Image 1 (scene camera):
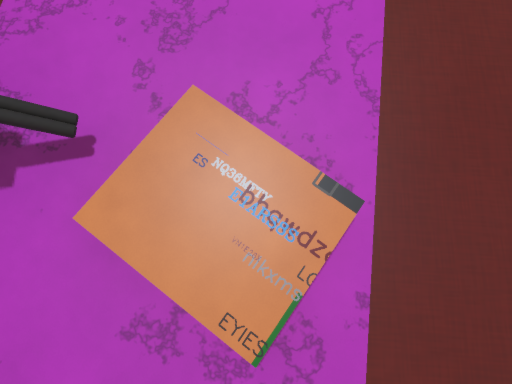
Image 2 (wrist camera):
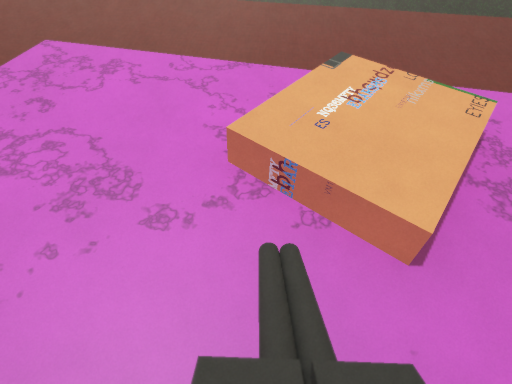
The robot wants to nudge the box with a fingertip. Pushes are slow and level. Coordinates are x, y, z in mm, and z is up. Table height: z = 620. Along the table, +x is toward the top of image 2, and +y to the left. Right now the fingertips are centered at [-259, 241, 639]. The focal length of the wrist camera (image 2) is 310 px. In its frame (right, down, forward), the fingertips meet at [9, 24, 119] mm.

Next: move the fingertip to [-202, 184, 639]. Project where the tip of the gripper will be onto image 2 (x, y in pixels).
[383, 159]

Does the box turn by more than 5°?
Yes
